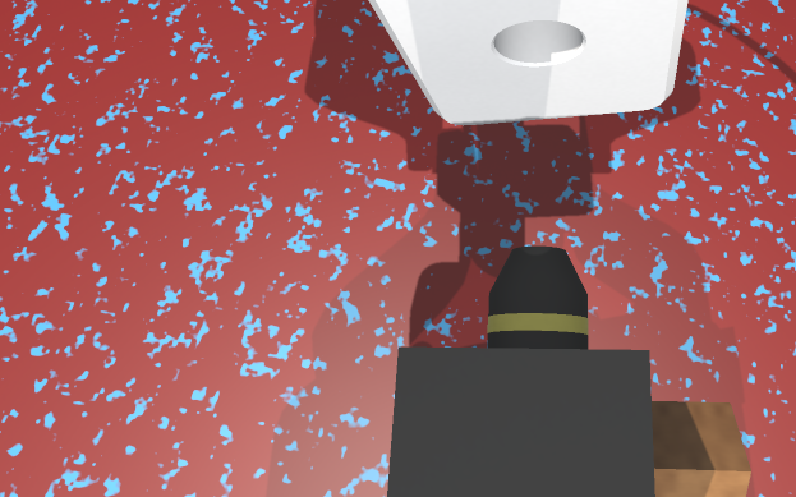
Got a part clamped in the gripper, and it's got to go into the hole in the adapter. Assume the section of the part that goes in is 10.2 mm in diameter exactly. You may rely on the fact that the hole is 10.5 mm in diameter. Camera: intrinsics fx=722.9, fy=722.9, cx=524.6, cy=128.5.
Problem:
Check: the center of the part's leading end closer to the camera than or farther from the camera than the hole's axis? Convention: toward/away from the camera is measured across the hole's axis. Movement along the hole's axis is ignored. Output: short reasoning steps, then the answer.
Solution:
Tip at [538, 251], hole at [538, 44]
Gap along the axis ≈ 24.4 mm
Pushed straight in, it lands at [528, 48]
Its miss has a component of 3.4 px farther from the camera
Scale that way ≈ 4.08 px/mm
Offset = 3.4 / 4.08 = 0.8 mm
Final answer: farther
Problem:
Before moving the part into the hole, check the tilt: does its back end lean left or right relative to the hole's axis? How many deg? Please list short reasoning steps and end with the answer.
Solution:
Tip at [538, 251]
20 mm back along its center line: [536, 457]
If it were straight, that would be at [549, 457]
The difference has a component of 13.0 px left
At about 10.39 px/mm, that's 13.0 / 10.39 = 1.3 mm
Its back end leans asin(1.3 / 20) = 4° that way, so its tip points right
Final answer: left, 4°
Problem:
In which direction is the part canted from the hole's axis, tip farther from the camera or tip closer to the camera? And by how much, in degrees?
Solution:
closer, 2°
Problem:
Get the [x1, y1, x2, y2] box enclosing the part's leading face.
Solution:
[511, 245, 565, 256]
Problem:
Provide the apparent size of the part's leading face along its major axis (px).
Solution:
54 px
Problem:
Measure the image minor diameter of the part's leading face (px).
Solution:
10 px
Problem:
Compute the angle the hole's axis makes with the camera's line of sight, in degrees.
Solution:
61°
